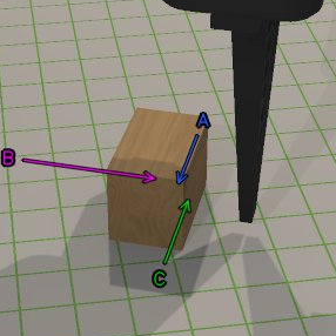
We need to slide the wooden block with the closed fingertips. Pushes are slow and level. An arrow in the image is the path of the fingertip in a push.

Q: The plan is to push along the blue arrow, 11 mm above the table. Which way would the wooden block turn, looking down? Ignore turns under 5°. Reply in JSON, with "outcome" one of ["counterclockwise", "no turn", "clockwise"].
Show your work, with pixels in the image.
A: The push goes from (197, 135) to (178, 182).
In the image, it goes mostly down.
The center of mass is at (159, 177). Projected to the push's height, it's at (159, 187).
The push's line passes right of the center of mass.
Pushing down, right of the center of mass, turns it clockwise.
Answer: {"outcome": "clockwise"}
